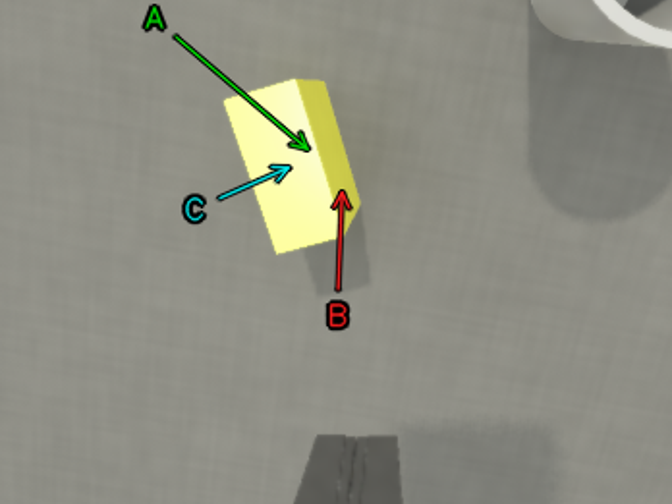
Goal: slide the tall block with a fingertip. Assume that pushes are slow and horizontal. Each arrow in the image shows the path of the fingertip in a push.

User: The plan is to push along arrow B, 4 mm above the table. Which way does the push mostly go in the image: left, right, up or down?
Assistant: up

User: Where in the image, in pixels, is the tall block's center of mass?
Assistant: (302, 159)

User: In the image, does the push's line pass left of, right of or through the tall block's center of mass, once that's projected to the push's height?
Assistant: Right of it

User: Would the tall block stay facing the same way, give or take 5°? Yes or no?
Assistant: No
